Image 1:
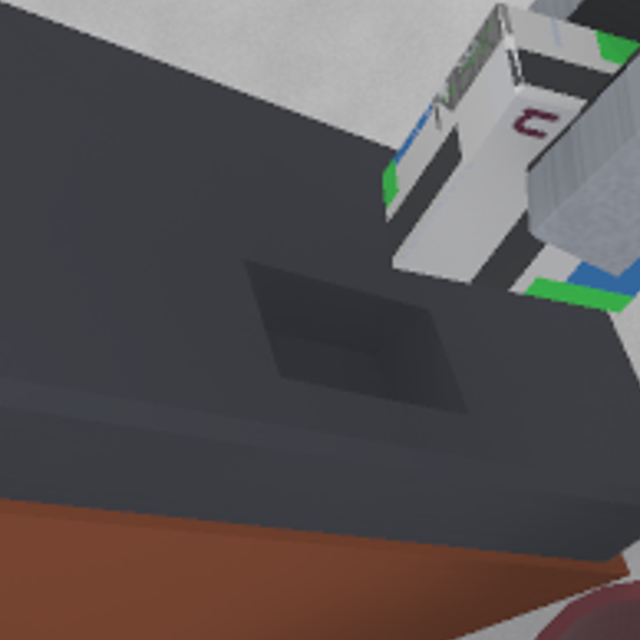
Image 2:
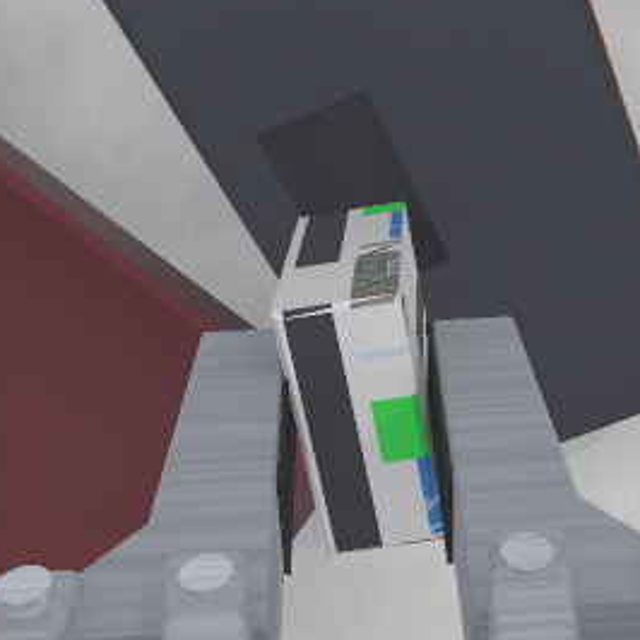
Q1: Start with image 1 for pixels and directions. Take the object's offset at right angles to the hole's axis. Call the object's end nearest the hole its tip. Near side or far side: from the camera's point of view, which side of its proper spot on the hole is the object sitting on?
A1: Far side
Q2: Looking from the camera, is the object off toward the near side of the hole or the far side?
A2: Far side
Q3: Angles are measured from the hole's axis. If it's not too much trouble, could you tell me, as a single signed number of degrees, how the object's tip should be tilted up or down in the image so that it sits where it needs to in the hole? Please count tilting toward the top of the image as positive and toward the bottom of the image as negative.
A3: +10°
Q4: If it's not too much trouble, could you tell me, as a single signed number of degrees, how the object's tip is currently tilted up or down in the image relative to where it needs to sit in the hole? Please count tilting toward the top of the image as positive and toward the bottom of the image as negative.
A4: -10°
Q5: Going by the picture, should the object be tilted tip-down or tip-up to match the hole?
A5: tip-up
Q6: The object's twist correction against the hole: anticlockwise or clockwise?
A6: The twist correction is anticlockwise.
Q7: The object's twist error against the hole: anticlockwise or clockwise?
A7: The twist error is clockwise.
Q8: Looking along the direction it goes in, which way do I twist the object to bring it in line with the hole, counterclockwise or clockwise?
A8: Twist it 13° counterclockwise.
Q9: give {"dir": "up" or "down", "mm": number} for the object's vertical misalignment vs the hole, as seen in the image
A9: {"dir": "down", "mm": 2}
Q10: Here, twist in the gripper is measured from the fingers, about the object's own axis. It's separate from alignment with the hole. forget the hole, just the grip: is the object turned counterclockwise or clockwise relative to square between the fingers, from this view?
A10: counterclockwise
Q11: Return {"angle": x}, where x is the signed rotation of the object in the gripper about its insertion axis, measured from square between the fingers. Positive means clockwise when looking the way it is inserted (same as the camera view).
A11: {"angle": -8}
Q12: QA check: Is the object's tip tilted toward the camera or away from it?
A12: The tip is tilted 16° away from the camera.
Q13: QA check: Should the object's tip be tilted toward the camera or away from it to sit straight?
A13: The tip should be tilted 16° toward the camera.
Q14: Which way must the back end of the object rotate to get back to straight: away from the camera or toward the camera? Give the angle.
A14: Away from the camera, 16°
